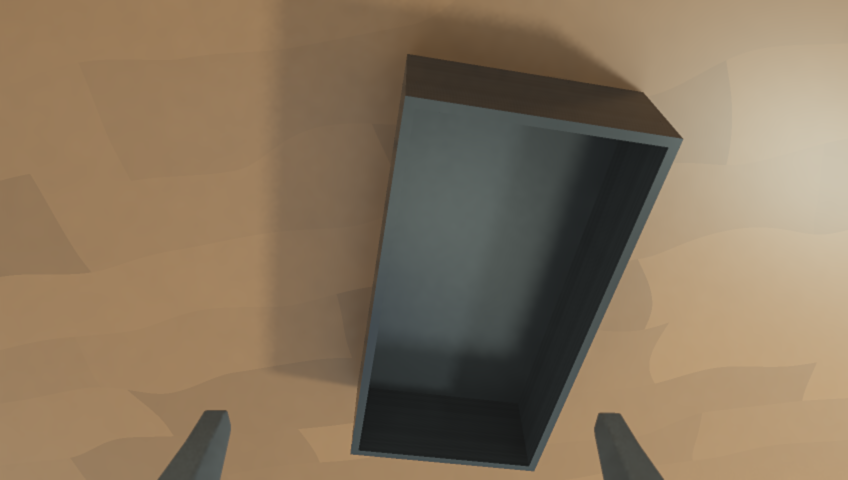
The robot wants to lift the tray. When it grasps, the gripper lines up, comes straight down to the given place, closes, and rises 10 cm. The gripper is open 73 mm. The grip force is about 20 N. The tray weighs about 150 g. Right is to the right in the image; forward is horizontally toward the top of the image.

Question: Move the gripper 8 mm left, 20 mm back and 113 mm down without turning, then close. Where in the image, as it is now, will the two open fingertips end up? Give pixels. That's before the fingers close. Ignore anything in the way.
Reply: (297, 205) and (492, 208)

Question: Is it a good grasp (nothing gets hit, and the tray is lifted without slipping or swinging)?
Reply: No
